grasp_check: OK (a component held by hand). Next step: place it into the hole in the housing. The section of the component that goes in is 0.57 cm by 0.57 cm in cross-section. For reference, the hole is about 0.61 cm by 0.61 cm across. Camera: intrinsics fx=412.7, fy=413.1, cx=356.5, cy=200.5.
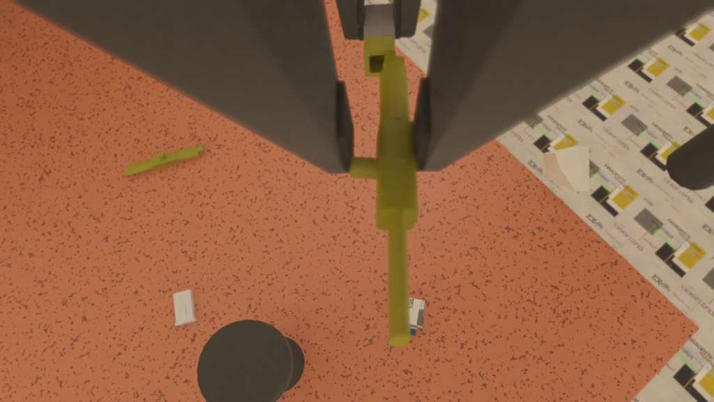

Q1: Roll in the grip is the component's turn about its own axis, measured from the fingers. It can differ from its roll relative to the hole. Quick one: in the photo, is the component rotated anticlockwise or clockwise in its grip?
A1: It's rotated clockwise in its grip.
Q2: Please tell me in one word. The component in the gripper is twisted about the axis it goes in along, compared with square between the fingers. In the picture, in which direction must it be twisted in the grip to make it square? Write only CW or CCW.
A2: CCW
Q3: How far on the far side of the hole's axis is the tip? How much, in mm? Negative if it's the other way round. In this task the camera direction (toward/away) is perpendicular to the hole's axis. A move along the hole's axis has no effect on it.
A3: 0
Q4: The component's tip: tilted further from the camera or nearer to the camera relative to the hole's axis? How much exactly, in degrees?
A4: nearer, 4°
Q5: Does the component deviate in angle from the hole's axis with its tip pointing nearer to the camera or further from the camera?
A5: nearer
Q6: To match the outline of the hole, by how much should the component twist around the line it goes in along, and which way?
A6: Anticlockwise, 8°.
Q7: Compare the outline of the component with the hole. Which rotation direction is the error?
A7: Clockwise
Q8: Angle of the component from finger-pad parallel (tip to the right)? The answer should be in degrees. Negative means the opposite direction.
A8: 1
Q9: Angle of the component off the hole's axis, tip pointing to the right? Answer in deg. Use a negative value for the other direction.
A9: 1
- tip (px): (393, 63)
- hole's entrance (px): (379, 64)
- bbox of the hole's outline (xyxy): [368, 54, 390, 72]
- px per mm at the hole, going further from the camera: 2.9
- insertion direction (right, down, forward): [0.02, -0.83, 0.56]
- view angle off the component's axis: 41°
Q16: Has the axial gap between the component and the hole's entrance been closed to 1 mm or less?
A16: yes
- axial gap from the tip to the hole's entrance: 0 mm
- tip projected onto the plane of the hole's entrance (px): (393, 62)
